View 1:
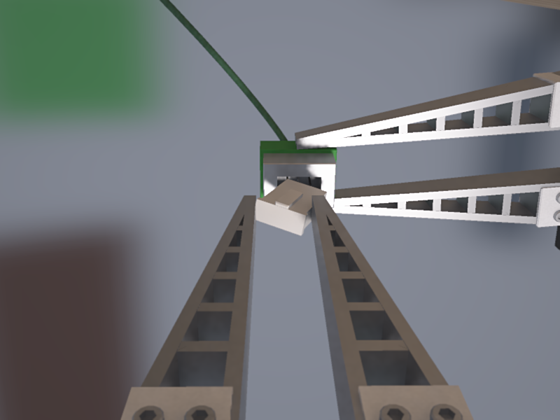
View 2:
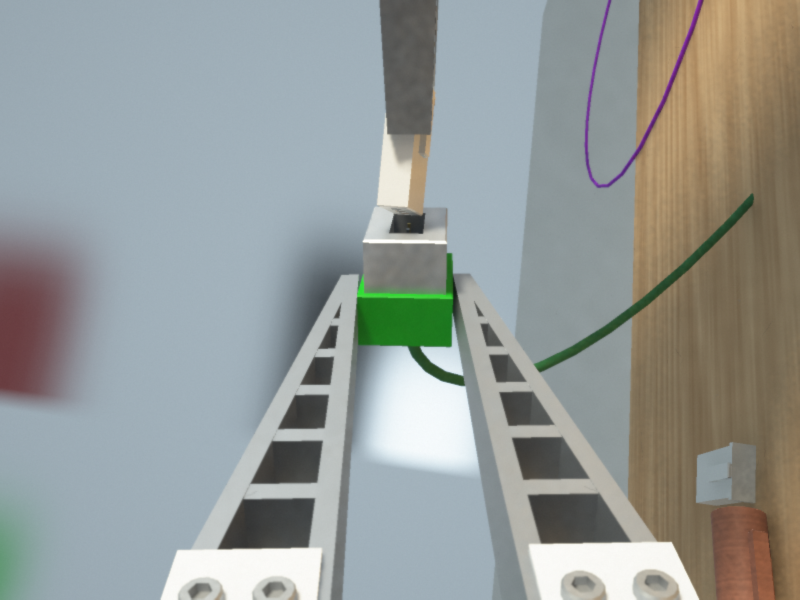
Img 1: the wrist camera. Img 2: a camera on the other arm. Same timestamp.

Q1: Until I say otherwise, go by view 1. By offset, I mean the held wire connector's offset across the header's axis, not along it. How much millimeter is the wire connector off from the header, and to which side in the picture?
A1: 2.0 mm to the right
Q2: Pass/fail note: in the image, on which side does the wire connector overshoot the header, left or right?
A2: Right
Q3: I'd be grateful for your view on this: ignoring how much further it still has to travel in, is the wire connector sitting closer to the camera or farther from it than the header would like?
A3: farther
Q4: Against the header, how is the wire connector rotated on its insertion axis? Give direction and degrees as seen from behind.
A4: Clockwise 11°
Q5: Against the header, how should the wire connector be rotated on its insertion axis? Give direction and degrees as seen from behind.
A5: Anticlockwise 11°
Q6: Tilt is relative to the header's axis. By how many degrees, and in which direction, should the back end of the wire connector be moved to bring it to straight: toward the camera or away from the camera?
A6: 8°, away from the camera
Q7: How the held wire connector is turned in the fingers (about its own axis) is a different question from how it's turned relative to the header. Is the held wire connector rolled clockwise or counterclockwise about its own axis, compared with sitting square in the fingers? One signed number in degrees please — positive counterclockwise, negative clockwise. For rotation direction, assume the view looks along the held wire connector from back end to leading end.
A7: -12
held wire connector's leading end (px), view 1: (305, 193)
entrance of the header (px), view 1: (299, 186)
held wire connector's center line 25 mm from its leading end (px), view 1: (281, 214)
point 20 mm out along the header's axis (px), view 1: (302, 207)
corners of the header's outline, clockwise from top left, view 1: (277, 176), (321, 176), (321, 195), (277, 195)
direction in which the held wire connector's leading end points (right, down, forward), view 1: [0.35, -0.30, 0.88]
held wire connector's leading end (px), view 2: (400, 211)
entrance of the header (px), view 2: (407, 222)
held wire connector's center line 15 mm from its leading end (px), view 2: (407, 143)
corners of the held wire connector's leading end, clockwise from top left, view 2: (377, 206), (407, 208), (422, 216), (394, 214)
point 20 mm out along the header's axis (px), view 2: (407, 133)
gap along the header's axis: 3.2 mm
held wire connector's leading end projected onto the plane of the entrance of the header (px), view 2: (400, 225)
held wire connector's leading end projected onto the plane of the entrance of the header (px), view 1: (305, 190)
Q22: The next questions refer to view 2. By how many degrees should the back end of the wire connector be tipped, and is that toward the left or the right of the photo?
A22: 6°, toward the left.
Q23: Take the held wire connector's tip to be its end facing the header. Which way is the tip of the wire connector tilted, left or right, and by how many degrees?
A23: Left, 6 degrees
